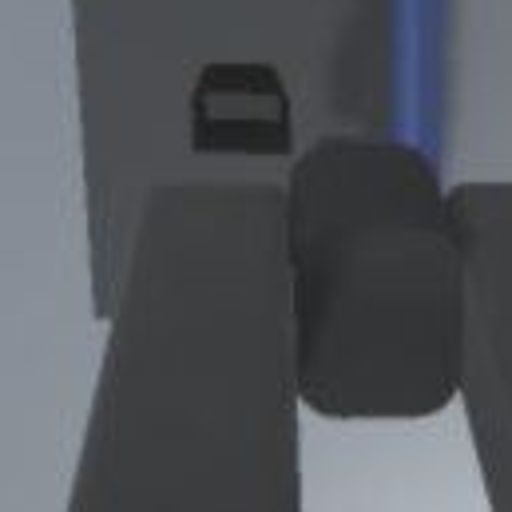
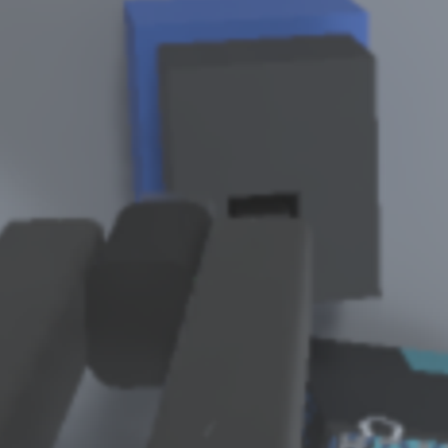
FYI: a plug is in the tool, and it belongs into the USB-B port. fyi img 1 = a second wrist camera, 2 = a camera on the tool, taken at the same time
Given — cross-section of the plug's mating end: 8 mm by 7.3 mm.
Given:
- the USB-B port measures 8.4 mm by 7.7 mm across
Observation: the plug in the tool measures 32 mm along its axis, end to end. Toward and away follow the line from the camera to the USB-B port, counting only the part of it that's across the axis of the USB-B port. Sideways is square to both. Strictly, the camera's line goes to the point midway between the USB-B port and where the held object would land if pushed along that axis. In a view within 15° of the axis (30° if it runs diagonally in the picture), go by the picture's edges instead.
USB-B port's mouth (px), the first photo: [240, 109]
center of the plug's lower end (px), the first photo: [354, 178]
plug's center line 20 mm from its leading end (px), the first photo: [368, 261]
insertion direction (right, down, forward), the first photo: [0.13, -0.32, 0.94]
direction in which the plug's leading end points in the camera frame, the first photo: [-0.07, -0.32, 0.94]
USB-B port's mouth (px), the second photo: [264, 226]
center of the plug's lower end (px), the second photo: [178, 224]
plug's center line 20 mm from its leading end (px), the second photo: [157, 282]
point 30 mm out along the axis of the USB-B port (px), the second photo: [308, 309]
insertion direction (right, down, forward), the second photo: [-0.24, -0.22, 0.94]
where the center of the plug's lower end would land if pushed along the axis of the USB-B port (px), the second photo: [172, 205]
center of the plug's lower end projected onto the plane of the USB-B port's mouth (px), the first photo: [368, 152]

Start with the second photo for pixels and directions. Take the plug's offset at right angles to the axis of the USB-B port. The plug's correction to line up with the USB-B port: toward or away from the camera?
Away

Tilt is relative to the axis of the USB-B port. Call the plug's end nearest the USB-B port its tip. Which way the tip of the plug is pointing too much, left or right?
It points too much to the right.

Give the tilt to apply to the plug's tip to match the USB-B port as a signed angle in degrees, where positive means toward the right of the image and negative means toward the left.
-11°

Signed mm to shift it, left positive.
-9 mm

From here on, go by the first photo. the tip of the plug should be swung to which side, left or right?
right

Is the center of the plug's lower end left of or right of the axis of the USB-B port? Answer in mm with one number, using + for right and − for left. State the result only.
+11

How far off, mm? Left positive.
-11 mm
